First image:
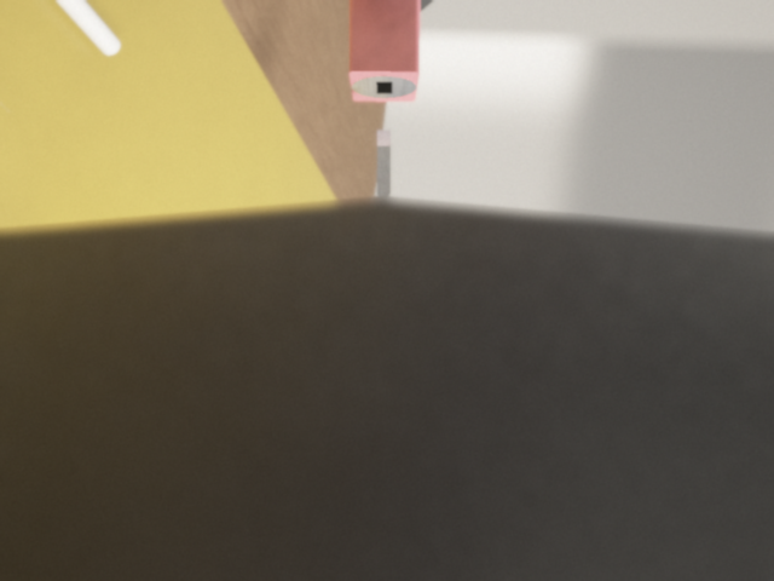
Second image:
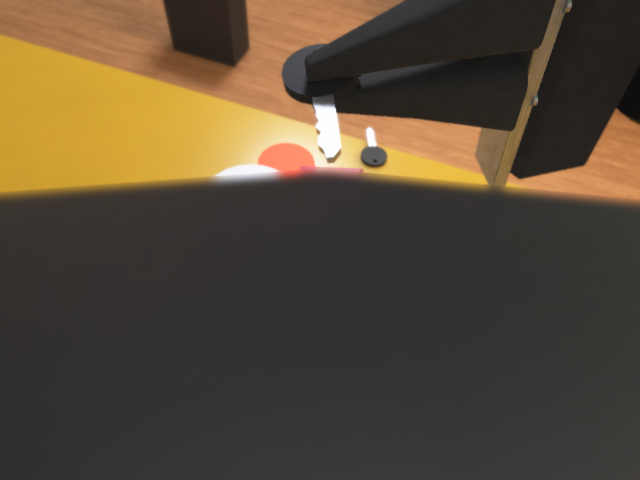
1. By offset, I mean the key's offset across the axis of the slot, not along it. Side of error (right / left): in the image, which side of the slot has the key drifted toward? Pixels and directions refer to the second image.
Left
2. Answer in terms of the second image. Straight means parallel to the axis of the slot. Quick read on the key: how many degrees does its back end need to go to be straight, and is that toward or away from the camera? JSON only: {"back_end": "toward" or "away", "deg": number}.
{"back_end": "toward", "deg": 3}
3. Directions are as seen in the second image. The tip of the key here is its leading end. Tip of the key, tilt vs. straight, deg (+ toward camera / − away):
3°
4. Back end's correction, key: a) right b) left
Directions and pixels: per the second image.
a
